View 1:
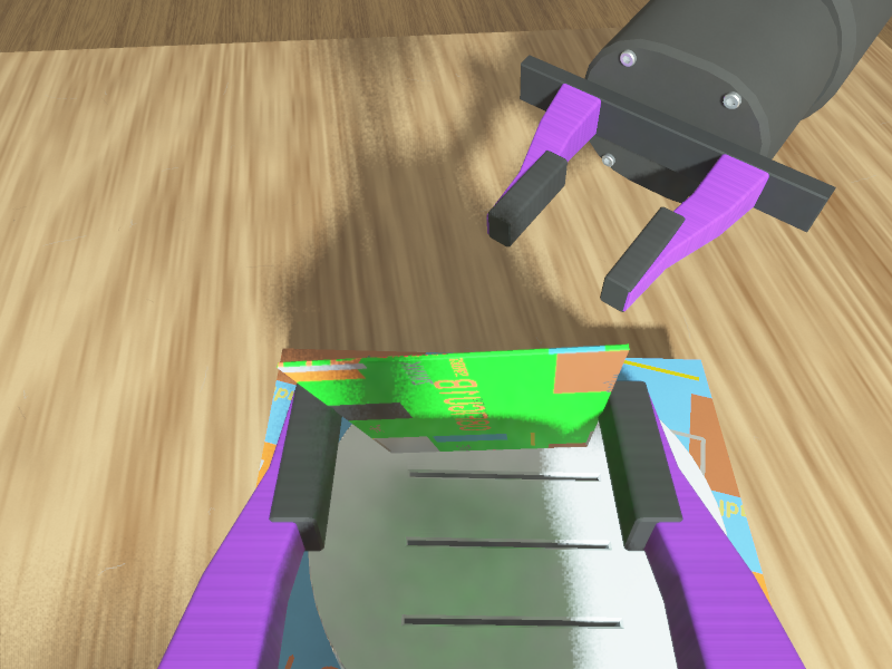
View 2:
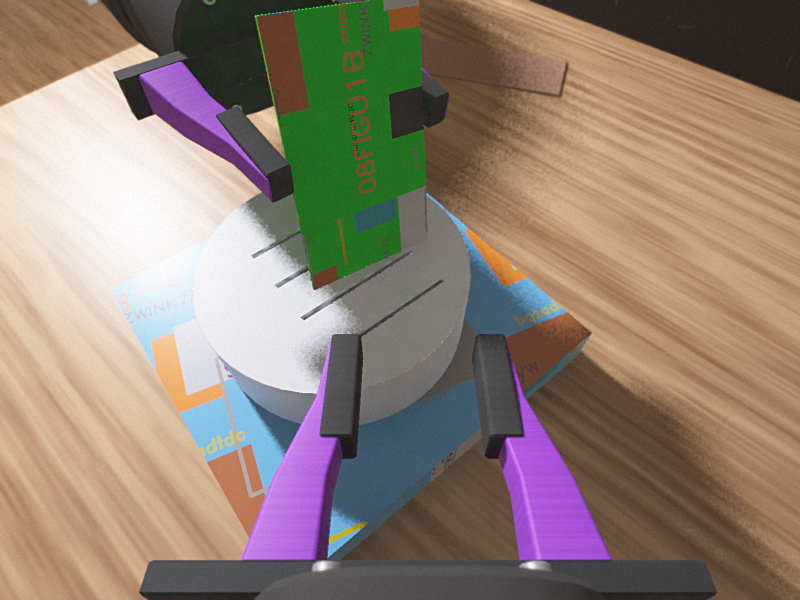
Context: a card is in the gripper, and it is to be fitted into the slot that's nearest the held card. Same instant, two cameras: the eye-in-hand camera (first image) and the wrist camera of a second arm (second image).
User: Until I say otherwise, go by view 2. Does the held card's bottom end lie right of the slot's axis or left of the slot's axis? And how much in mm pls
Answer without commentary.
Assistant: 6 mm right
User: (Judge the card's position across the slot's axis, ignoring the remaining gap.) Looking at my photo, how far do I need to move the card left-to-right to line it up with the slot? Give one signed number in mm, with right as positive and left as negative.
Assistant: -6 mm
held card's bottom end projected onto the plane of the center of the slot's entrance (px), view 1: (484, 466)
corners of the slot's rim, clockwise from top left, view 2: (304, 316), (409, 250), (411, 252), (306, 318)
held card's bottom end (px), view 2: (374, 263)
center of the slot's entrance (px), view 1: (504, 475)
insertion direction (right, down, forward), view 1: [-0.04, 0.61, 0.79]
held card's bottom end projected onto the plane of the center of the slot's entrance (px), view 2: (375, 279)
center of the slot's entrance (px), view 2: (360, 282)
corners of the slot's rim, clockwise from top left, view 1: (413, 471), (595, 475), (596, 479), (413, 475)
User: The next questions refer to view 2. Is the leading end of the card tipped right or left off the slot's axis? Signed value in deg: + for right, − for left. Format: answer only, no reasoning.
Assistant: 1
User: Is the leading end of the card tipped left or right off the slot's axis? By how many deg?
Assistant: 1° right
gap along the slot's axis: 11 mm
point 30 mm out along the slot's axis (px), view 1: (518, 423)
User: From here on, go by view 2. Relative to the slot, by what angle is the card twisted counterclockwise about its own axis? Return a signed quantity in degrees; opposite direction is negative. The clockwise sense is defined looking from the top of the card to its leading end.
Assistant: 0
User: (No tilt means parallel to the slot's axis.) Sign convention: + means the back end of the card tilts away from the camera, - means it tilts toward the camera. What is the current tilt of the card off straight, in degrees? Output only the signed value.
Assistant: +21
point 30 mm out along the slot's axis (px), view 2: (353, 233)
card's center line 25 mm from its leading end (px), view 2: (367, 203)
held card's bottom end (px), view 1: (487, 448)
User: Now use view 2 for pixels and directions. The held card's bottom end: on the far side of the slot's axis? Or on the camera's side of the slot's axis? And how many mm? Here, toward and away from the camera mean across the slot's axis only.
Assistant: 1 mm to the far side
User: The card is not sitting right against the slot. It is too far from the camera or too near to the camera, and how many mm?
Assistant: Too far from the camera, by 1 mm.
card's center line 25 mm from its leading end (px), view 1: (480, 431)
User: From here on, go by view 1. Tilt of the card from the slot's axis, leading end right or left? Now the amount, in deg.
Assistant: 5° right
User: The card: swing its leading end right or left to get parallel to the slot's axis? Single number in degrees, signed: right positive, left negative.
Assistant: -5
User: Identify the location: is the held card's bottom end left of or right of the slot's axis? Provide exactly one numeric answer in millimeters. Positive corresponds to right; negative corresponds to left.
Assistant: -6
